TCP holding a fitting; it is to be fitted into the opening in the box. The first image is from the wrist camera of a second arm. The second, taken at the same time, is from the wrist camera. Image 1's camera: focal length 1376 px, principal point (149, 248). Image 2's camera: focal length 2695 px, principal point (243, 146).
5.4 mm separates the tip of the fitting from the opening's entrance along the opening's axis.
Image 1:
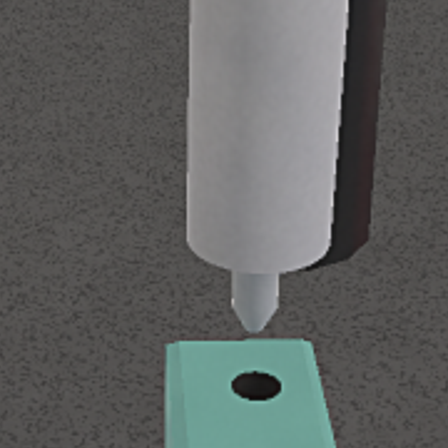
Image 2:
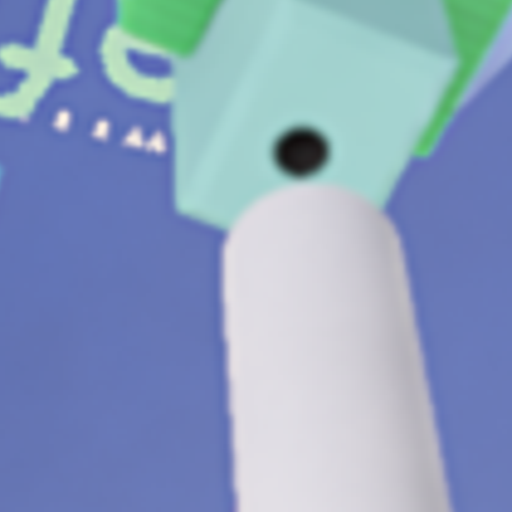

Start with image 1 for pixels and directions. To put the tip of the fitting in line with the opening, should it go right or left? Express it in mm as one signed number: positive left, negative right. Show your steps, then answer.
Leading end at (253, 327), opening at (256, 385)
Gap along the axis ≈ 5.4 mm
Pushed straight in, it lands at (251, 379)
Its miss has a component of 5.5 px left
Scale that way ≈ 11.68 px/mm
Offset = 5.5 / 11.68 = 0.5 mm
Answer: -0.5
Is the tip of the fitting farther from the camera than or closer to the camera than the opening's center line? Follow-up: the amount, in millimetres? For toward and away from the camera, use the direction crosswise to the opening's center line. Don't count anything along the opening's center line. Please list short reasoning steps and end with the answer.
Image 1: leading end at (253, 327), opening at (256, 385)
Image 2: leading end at (304, 201), opening at (301, 152)
Let g be the gap along the axis, d the offset away from image 1's camera, and s the offset to the right in image 1
s ≈ -0.5 mm
In image 1 it looks 4.9 mm out along the axis: 0.81 g + 0.58 d = 4.9
In image 2 it looks -0.2 mm across the axis (right is positive): -0.62 d - 0.78 s = -0.2
Solving: g = 5.4 mm, d = 1.0 mm
Answer: farther, 1.0 mm
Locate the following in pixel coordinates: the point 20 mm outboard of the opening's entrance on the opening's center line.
(266, 177)
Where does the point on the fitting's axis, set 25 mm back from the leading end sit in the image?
(266, 48)
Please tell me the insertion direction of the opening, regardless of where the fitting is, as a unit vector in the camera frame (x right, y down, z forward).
[0.00, 0.87, 0.50]
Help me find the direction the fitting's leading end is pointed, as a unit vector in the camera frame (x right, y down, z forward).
[0.00, 0.87, 0.50]
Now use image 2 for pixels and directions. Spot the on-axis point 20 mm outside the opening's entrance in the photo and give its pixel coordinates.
(319, 294)
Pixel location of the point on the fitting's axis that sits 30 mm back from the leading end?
(335, 441)
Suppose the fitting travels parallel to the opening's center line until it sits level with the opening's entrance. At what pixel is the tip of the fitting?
(300, 165)
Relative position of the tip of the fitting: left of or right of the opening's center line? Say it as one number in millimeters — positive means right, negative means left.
-0.2
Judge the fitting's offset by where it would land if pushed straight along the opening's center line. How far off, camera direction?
1.0 mm too far from the camera.
